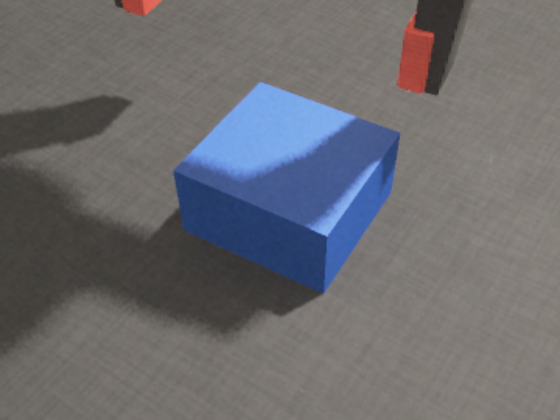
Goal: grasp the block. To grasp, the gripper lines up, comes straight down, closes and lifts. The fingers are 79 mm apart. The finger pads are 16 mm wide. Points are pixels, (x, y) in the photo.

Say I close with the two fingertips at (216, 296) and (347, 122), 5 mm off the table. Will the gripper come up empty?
No
